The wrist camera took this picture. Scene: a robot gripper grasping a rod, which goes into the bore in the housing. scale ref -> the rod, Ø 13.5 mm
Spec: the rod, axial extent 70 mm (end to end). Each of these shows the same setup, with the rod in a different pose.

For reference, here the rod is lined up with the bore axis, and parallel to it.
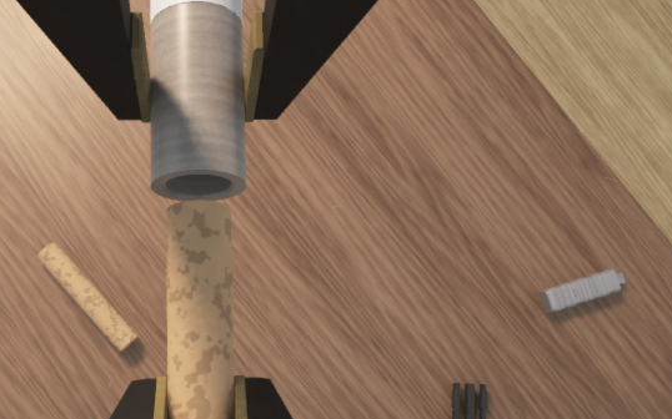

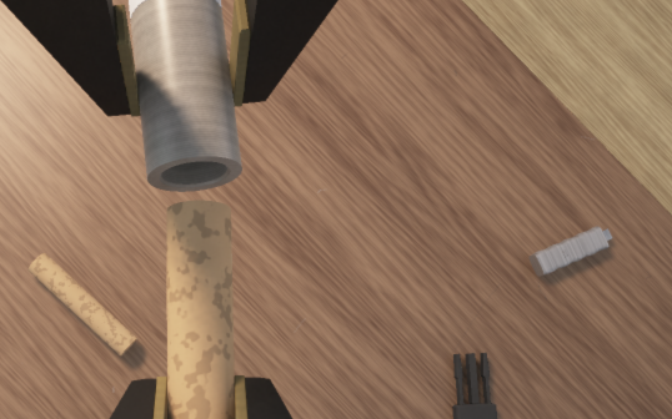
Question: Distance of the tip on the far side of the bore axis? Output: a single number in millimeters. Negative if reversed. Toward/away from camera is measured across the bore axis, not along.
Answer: 0.2
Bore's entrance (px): [194, 175]
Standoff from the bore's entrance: 7.7 mm

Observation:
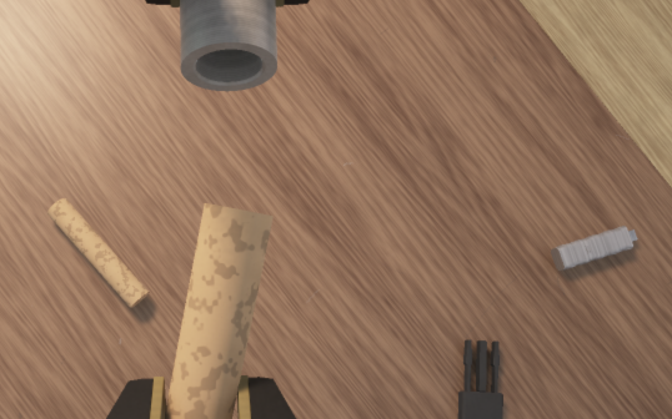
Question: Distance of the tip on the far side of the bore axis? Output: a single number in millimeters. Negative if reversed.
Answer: -5.2
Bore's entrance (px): [229, 68]
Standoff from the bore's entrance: 32.3 mm

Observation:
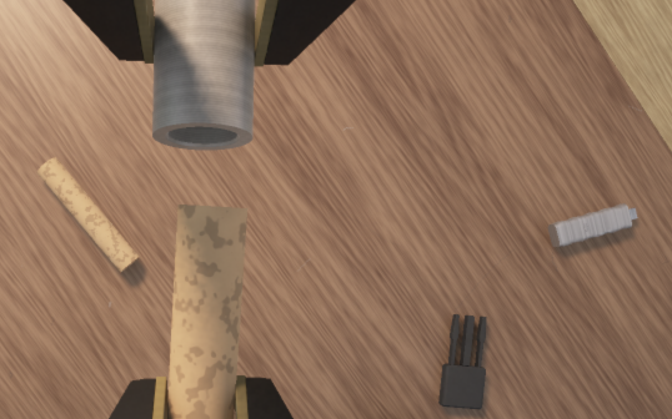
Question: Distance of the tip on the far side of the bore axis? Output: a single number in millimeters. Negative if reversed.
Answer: -4.8
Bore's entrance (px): [202, 137]
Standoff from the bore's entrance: 14.7 mm

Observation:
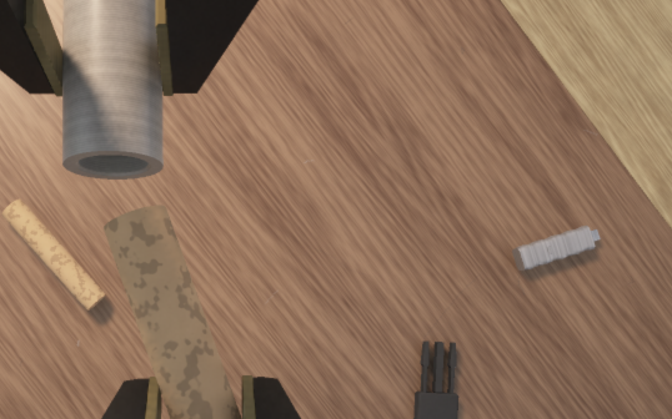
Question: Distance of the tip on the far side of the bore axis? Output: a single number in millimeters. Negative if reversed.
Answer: 1.9
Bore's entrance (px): [113, 166]
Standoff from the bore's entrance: 10.3 mm

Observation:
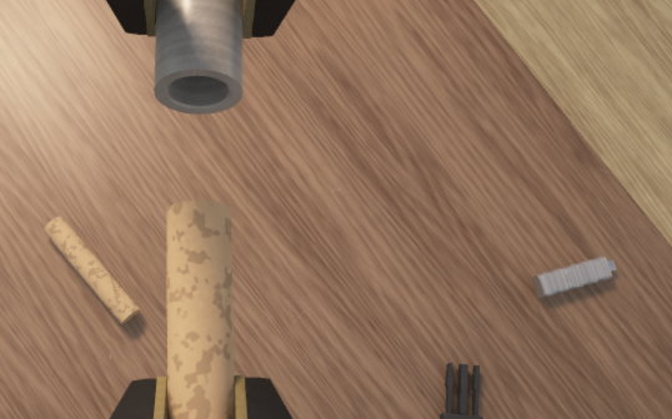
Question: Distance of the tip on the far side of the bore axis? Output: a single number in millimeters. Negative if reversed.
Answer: -6.2
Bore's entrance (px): [198, 93]
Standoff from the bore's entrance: 30.2 mm

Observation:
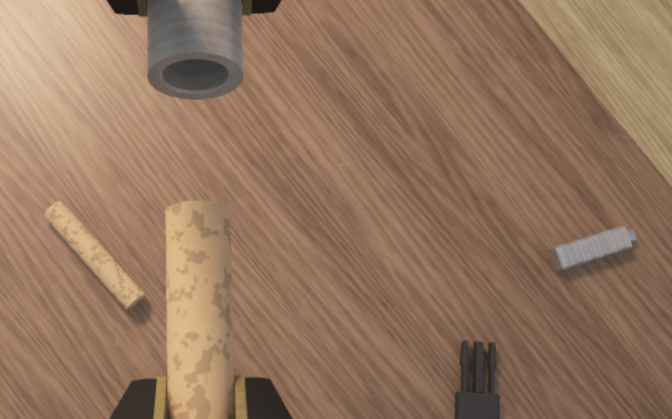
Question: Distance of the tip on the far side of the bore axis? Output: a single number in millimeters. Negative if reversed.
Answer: 4.3
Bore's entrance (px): [195, 77]
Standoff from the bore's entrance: 27.7 mm

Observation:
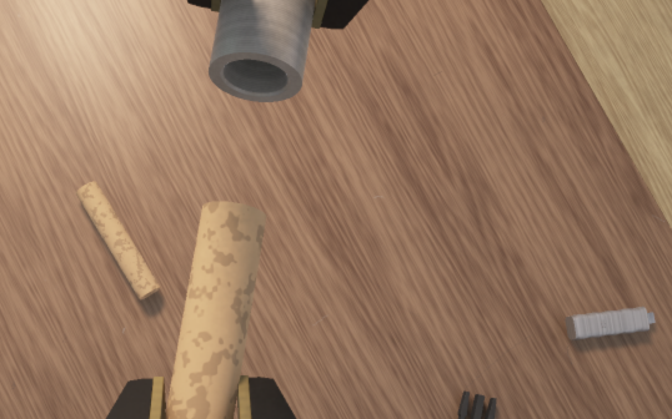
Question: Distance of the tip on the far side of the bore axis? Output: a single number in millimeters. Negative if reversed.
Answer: 2.0
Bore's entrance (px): [255, 78]
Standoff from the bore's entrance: 29.3 mm
